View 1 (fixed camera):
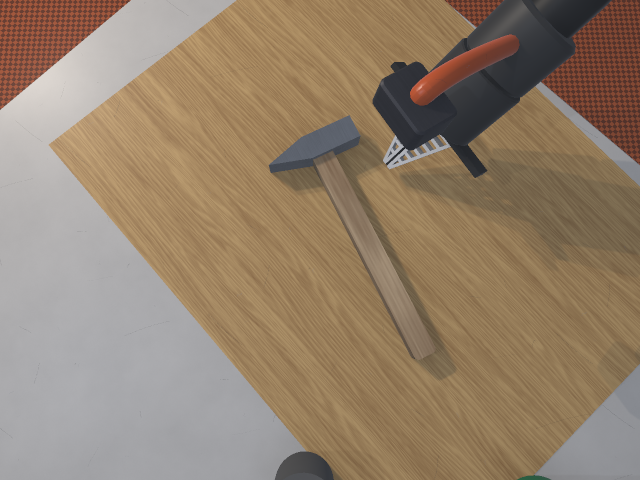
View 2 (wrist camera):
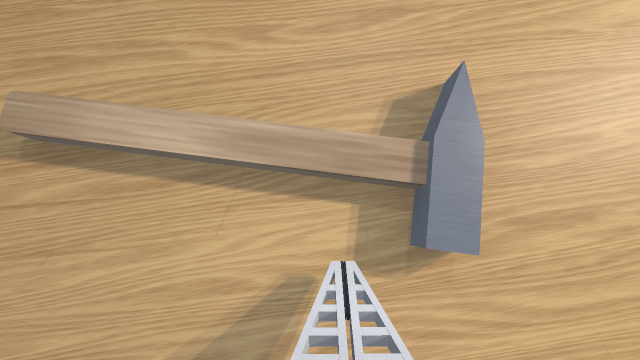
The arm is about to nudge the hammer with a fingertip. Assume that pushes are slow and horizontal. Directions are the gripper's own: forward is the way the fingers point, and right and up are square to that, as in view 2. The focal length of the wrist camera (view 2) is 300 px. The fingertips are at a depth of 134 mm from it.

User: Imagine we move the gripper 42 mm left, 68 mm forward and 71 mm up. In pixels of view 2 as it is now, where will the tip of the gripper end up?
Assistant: [253, 60]

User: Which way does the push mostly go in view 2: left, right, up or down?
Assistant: up

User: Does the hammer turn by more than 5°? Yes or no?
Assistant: Yes
